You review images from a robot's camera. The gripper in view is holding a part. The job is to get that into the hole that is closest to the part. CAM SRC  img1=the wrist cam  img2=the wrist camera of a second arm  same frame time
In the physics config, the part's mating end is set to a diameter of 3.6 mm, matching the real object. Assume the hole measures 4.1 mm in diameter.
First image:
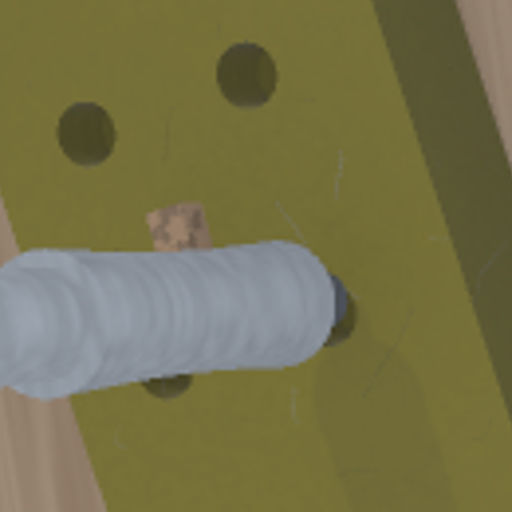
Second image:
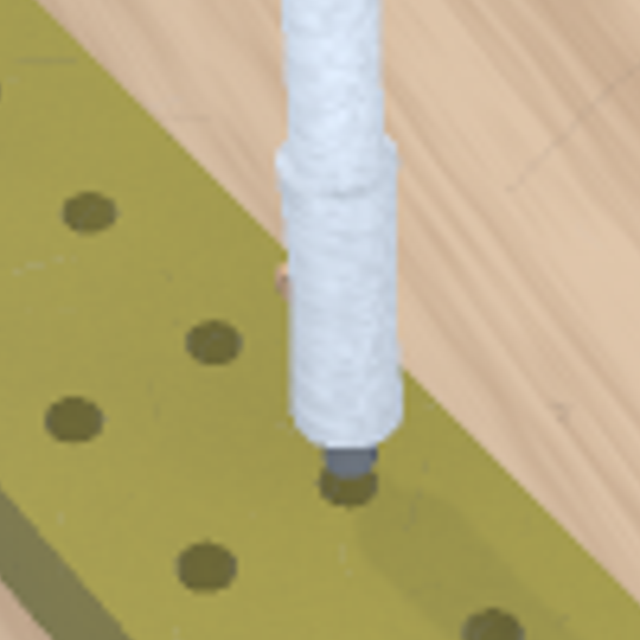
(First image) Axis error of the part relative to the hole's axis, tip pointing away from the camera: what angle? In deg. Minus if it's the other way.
-1

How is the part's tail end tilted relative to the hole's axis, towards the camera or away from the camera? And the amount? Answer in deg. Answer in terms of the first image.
1° away

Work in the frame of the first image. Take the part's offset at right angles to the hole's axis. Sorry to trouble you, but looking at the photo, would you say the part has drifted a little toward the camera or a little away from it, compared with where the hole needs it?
toward

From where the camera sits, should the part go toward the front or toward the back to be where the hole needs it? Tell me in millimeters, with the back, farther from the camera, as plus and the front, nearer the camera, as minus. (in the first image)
+1 mm

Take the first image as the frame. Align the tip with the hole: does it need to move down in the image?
Yes

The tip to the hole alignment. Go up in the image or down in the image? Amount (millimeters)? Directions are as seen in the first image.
1 mm down

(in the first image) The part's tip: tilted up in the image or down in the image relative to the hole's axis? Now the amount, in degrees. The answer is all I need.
6° down

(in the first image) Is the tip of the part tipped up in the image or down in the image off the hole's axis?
Down

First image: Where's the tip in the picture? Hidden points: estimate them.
(322, 300)

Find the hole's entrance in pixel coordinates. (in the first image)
(326, 313)

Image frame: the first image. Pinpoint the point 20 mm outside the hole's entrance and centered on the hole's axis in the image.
(147, 368)

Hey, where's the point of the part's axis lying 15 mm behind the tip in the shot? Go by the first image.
(182, 312)

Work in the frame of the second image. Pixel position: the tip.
(350, 459)

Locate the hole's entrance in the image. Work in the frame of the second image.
(348, 483)

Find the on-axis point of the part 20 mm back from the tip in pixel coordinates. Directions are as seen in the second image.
(341, 243)

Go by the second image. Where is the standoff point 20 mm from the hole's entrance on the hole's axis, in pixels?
(360, 288)

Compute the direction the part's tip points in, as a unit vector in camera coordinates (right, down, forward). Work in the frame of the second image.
[0.03, 0.70, 0.72]

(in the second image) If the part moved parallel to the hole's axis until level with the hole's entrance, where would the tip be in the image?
(349, 470)

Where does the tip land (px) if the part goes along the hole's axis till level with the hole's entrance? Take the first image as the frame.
(332, 297)
